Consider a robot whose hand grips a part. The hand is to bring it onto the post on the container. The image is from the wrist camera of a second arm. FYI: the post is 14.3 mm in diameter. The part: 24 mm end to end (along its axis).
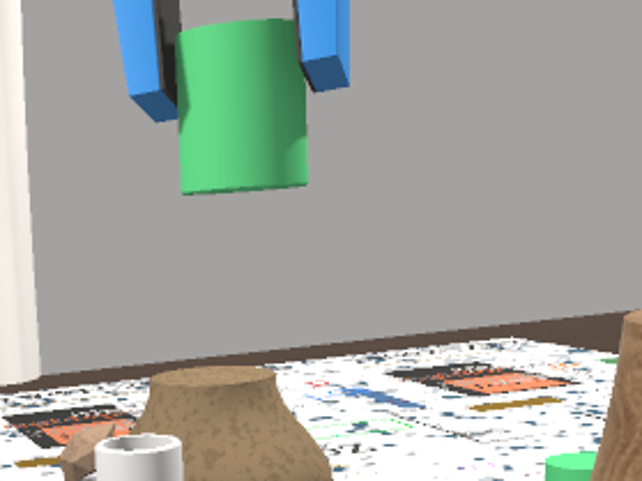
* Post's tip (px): (137, 442)
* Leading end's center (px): (244, 190)
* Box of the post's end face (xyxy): [94, 433, 181, 452]
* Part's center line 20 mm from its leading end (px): (239, 58)
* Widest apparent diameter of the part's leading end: 127 px
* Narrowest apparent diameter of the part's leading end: 4 px
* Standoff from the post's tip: 39.5 mm
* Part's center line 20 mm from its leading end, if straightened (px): (238, 58)
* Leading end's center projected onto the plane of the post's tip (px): (254, 436)
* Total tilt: 2°
